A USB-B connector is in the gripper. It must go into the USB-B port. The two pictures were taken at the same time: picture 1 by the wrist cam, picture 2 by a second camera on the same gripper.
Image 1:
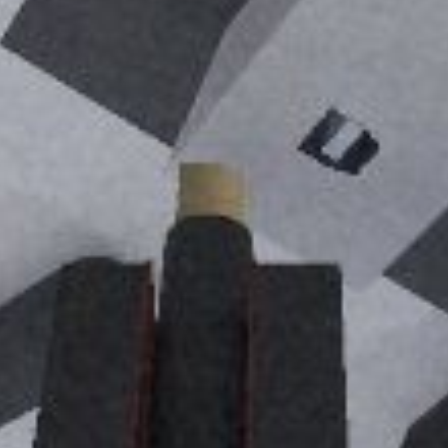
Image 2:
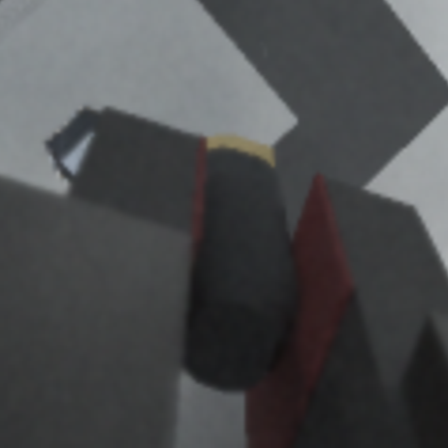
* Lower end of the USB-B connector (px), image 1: [212, 190]
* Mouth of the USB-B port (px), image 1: [341, 144]
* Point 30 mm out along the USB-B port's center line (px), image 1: [279, 327]
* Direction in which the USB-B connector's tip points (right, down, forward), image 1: [0.00, -0.55, 0.83]
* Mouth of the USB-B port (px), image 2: [90, 150]
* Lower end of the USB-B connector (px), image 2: [228, 170]
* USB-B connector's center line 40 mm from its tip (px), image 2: [229, 299]
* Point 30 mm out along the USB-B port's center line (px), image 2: [148, 206]
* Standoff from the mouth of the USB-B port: 8.1 mm
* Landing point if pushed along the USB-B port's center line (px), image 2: [208, 157]
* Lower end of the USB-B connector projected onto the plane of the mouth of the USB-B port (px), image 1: [231, 145]
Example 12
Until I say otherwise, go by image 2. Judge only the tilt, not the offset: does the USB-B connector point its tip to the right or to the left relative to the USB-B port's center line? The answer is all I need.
Right
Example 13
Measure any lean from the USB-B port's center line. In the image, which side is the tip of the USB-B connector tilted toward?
Right
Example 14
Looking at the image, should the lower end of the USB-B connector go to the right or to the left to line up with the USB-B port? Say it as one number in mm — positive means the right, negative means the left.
-13.7
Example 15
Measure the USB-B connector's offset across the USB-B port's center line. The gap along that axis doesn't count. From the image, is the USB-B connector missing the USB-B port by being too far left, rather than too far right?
No
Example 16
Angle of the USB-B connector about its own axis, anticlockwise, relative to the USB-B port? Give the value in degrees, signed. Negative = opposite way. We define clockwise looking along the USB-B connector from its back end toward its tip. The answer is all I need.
31
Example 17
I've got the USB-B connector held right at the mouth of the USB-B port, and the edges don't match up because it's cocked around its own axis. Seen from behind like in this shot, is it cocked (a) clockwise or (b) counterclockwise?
b
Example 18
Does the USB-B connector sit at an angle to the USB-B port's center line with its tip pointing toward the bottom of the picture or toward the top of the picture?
Up
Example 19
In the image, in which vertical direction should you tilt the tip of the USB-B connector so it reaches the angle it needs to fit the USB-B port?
Down
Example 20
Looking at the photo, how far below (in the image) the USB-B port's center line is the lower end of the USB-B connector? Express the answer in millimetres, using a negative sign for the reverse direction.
1.5
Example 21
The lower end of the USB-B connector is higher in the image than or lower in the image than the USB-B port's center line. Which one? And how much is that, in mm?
Lower, 1.5 mm
